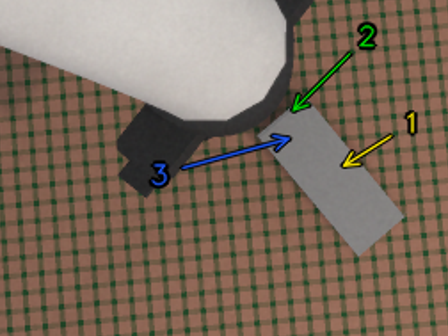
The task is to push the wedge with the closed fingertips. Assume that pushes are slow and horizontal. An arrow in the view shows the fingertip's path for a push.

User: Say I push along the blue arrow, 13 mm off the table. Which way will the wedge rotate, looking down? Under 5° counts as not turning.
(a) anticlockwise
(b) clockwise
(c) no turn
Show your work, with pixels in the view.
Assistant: The push goes from (182, 168) to (288, 138).
In the view, it goes mostly right.
The center of mass is at (318, 161).
The push's line passes above the center of mass.
Pushing right, above the center of mass, turns it clockwise.
Answer: b
